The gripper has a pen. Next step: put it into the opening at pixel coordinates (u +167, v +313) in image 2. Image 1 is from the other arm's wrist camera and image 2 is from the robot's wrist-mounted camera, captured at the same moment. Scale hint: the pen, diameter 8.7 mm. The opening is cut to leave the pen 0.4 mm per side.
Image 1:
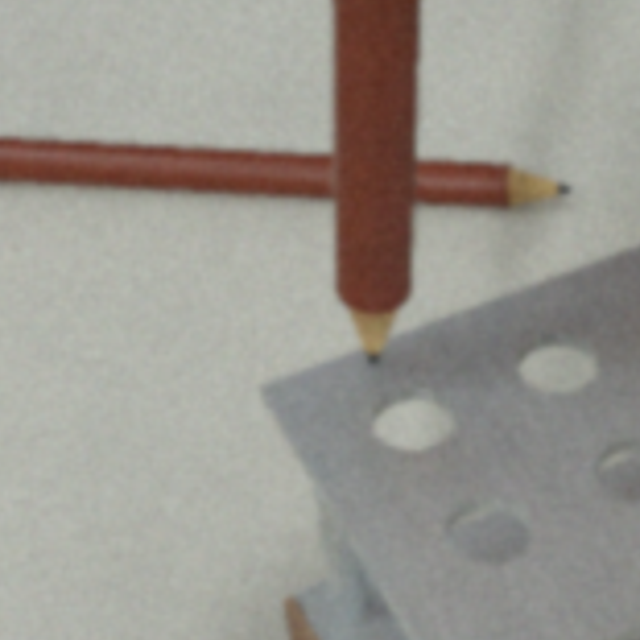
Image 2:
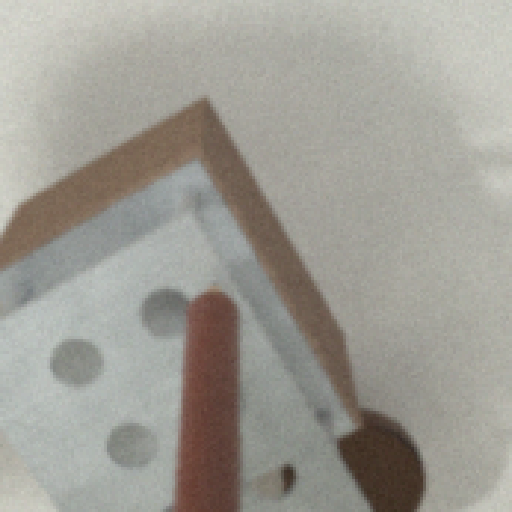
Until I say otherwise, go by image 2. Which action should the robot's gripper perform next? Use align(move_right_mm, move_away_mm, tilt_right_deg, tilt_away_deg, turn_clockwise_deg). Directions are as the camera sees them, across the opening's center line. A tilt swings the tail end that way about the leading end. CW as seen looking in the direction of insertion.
align(-7.7, 6.1, 0, -5, 0)
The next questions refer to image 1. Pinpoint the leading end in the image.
[372, 363]
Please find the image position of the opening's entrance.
[413, 418]
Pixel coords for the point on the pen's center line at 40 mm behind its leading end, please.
[375, 78]
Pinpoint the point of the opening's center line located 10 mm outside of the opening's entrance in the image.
[408, 355]
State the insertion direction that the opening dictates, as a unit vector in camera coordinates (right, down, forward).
[-0.02, 0.55, 0.83]
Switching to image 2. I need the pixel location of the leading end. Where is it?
[214, 285]
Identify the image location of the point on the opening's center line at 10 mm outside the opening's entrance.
[164, 334]
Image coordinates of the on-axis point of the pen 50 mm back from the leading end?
[209, 432]
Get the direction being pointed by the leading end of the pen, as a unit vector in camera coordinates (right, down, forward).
[-0.04, -0.54, 0.84]
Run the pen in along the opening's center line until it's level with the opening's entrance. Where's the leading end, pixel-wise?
[214, 284]
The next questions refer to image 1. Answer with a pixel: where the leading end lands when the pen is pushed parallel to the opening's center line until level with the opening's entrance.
[372, 364]
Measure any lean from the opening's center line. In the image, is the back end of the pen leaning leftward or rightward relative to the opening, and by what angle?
Rightward, 4.6°
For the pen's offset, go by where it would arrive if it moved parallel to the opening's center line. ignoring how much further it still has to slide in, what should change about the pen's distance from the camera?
make it closer
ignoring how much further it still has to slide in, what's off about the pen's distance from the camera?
it's too far
